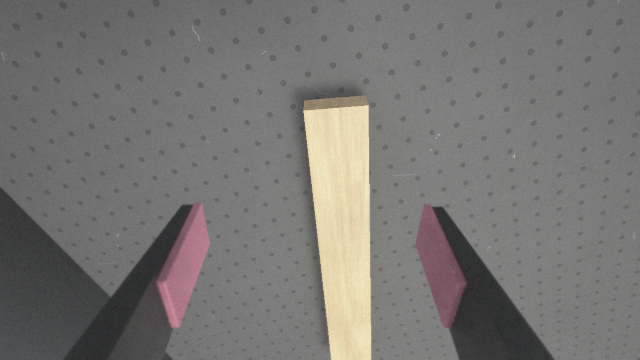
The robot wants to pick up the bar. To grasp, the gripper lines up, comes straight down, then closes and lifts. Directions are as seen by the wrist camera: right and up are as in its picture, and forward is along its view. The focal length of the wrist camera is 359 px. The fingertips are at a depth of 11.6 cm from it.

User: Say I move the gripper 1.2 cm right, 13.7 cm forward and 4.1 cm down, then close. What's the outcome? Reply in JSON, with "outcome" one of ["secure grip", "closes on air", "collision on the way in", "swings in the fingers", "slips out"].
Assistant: {"outcome": "secure grip"}

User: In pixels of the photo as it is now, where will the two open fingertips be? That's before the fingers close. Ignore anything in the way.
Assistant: (284, 257) and (381, 257)

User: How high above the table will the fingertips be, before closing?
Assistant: 1.2 cm
